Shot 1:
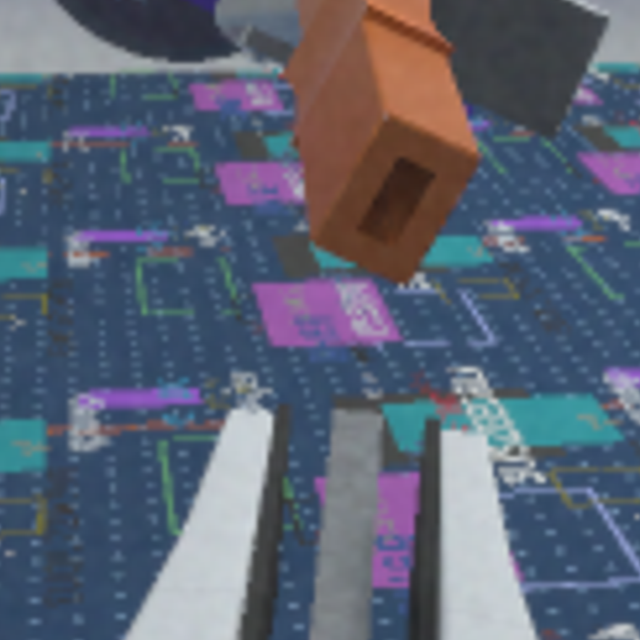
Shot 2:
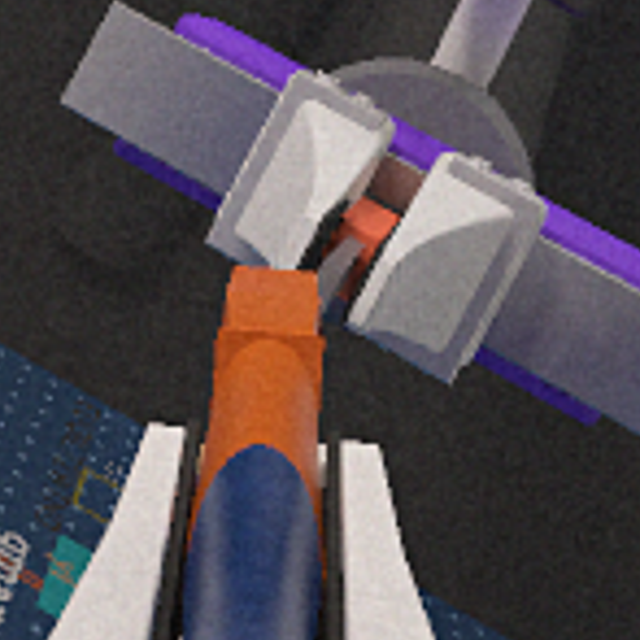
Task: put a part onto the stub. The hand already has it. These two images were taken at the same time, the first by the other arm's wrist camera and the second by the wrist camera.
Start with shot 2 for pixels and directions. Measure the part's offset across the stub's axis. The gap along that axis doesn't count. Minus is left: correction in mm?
1.4 mm
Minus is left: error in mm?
-1.4 mm
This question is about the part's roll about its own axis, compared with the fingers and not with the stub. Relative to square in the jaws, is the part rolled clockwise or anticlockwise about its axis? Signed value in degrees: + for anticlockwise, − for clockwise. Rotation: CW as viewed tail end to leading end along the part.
0.0
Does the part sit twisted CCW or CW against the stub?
It sits twisted 24.0° CCW.
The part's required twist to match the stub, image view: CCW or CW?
CW
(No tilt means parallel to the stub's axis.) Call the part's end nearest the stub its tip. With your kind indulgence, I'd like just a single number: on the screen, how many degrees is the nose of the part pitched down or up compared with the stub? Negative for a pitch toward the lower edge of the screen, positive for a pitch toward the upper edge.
+3.1°
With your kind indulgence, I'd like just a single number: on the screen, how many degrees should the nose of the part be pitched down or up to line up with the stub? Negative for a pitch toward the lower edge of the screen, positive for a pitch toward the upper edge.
-3.1°
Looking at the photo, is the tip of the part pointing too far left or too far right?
It's pointing too far left.
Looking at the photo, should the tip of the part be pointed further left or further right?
It should be pointed further right.
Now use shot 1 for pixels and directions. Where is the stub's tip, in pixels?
(354, 461)
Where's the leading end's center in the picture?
(396, 202)
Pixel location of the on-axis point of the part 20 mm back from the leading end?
(372, 98)
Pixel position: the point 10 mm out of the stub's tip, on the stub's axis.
(361, 371)
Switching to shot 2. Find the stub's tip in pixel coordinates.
(320, 291)
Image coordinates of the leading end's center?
(270, 329)
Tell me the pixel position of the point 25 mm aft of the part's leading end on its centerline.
(266, 390)
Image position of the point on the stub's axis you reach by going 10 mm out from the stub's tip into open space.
(311, 302)
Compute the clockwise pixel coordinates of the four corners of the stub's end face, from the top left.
(323, 262), (342, 273), (318, 319), (298, 308)
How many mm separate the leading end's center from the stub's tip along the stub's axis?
35.4 mm
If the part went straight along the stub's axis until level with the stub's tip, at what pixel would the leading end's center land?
(309, 285)
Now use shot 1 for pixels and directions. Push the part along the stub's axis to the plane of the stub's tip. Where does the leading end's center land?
(379, 465)
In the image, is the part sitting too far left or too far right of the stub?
Right
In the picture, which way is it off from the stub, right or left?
right
